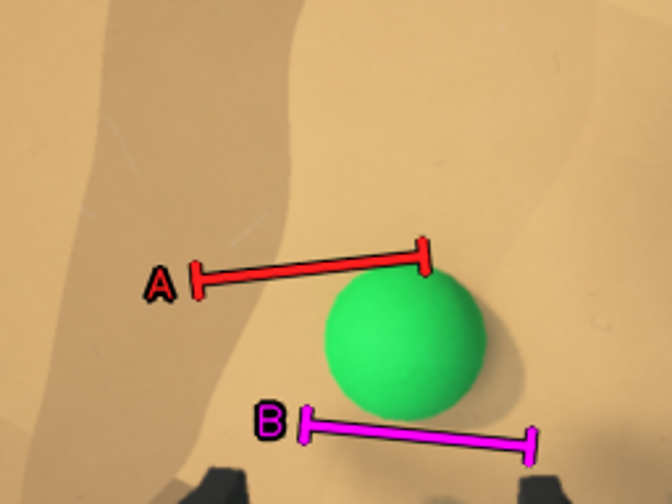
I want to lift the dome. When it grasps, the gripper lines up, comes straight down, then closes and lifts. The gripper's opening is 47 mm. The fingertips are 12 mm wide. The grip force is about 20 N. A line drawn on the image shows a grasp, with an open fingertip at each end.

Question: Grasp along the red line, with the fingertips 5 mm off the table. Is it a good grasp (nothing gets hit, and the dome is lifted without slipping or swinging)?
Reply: No.
